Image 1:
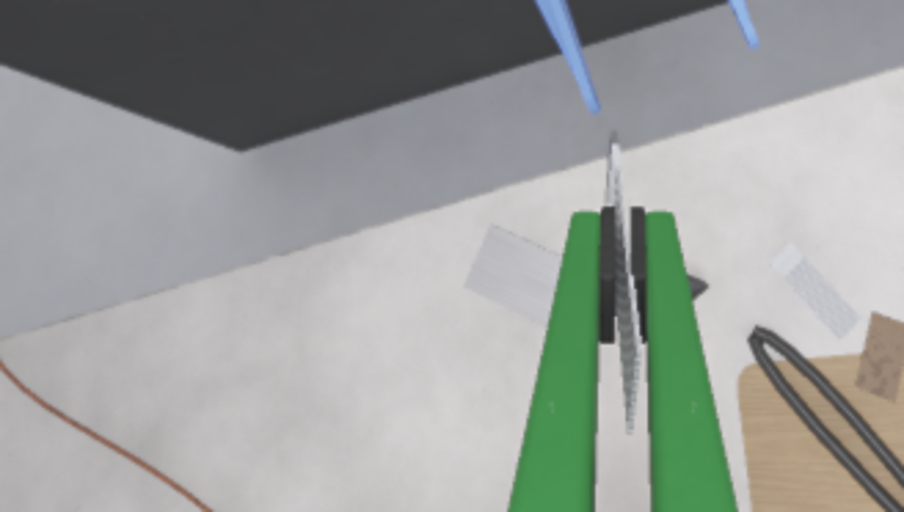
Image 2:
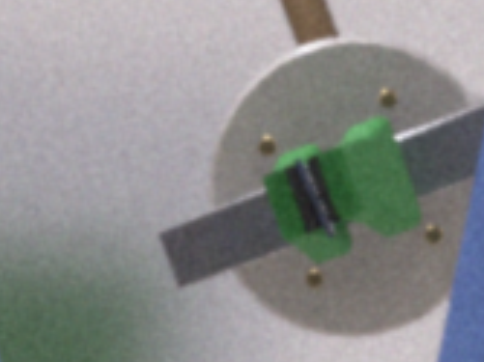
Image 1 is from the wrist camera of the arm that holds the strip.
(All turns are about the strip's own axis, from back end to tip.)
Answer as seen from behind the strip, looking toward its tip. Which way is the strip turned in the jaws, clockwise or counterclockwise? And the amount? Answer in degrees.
4° clockwise
